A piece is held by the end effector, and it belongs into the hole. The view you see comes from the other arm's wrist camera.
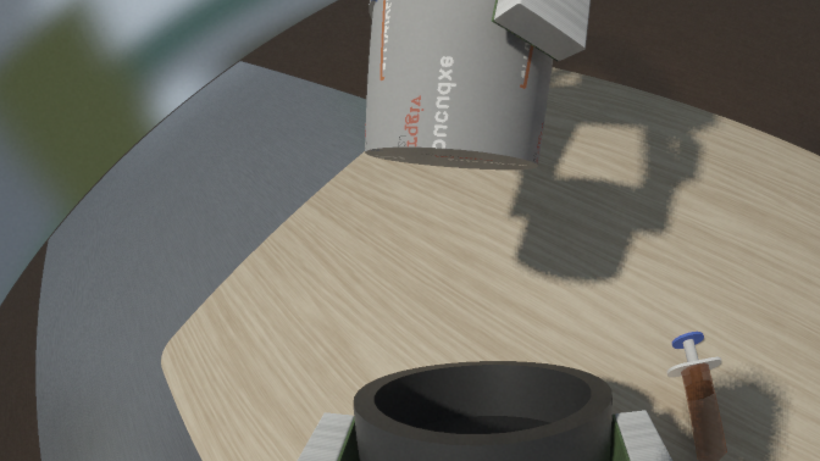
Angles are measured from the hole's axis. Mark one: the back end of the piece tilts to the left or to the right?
right
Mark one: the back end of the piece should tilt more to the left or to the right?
left
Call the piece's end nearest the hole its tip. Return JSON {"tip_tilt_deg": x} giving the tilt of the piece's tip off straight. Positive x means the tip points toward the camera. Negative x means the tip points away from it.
{"tip_tilt_deg": -8.2}
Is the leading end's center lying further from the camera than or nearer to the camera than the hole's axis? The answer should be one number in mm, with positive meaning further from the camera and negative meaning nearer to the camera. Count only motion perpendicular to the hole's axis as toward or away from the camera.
12
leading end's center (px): [451, 160]
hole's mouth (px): [482, 391]
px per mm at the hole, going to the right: 3.5
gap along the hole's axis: 70 mm
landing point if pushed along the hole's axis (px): [458, 380]
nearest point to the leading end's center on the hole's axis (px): [475, 149]
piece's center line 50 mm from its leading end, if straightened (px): [451, 26]
